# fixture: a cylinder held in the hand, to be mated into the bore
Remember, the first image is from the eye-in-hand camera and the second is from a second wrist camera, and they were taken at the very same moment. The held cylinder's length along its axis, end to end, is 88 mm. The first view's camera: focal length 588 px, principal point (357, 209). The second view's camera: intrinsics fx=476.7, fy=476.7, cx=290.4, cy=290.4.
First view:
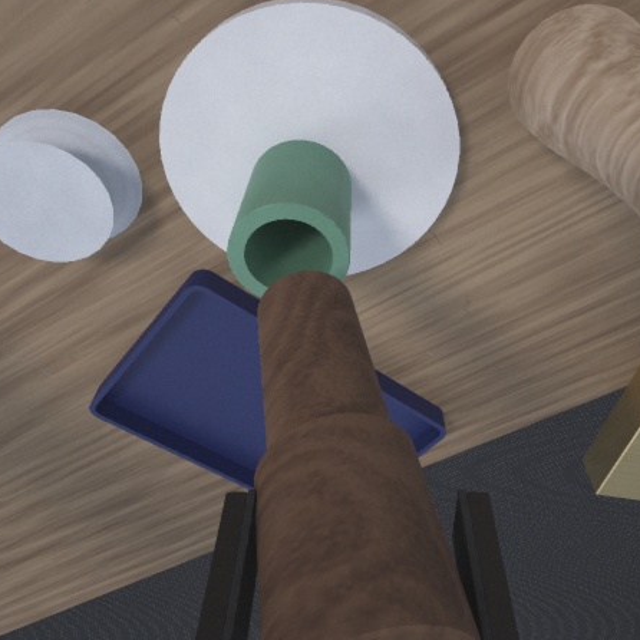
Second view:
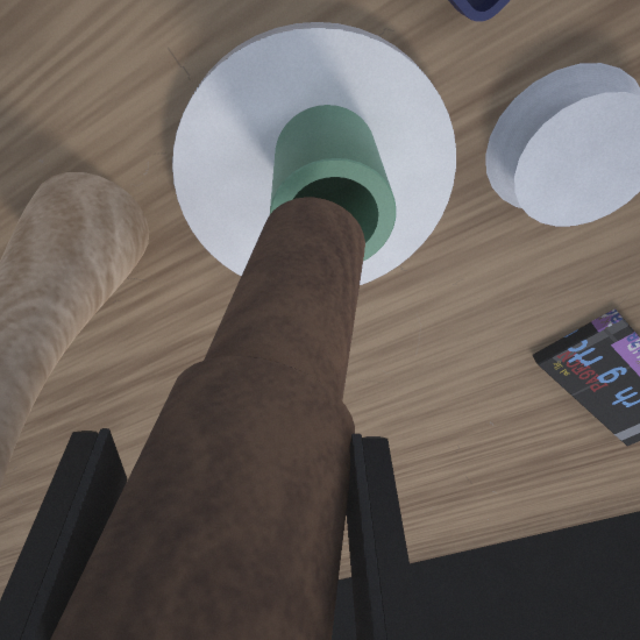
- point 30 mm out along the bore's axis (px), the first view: (275, 328)
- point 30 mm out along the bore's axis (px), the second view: (340, 285)
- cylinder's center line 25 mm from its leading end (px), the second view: (294, 307)
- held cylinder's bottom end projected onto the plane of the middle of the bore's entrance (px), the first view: (309, 269)
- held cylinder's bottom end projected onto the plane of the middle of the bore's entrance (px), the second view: (312, 205)
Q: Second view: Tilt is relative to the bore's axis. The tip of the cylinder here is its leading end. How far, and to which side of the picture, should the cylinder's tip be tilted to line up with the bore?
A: 11.3° to the left
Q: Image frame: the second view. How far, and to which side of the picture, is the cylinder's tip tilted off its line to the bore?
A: 11.3° to the right
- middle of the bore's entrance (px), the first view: (288, 257)
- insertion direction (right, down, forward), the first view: [0.00, -0.50, 0.87]
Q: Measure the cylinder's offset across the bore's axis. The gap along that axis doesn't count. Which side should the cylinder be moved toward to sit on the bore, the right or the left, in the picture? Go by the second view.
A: right
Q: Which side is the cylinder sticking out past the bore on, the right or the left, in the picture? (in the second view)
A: left
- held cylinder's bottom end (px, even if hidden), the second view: (314, 238)
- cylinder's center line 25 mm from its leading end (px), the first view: (317, 372)
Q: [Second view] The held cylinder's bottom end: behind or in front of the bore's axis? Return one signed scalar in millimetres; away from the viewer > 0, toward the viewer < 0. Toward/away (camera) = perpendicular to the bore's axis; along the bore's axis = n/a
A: -5
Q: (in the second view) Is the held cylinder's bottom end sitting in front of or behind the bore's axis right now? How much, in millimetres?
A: 5 mm in front
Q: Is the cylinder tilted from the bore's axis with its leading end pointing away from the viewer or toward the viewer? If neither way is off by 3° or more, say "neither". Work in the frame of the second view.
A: neither
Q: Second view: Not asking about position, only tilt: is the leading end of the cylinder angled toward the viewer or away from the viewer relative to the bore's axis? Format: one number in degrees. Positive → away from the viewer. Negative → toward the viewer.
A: -1.2
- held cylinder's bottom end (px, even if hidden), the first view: (305, 306)
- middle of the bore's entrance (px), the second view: (332, 219)
